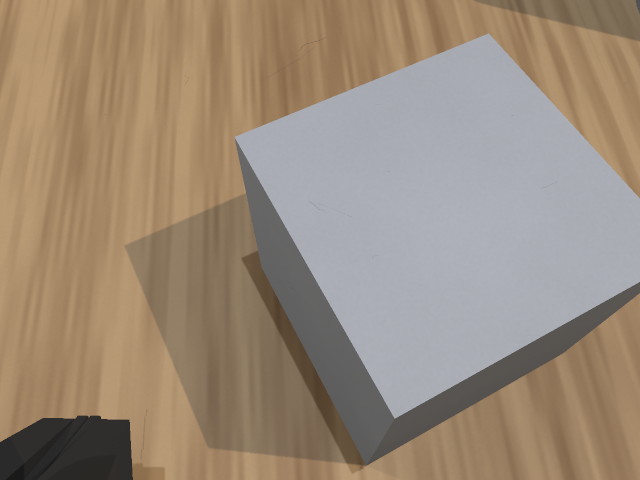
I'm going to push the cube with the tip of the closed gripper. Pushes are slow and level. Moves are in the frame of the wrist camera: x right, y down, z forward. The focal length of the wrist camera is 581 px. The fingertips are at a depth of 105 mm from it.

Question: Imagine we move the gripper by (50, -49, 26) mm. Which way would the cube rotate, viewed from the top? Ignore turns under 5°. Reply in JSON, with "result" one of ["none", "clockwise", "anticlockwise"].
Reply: {"result": "clockwise"}

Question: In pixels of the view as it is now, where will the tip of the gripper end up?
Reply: (357, 198)
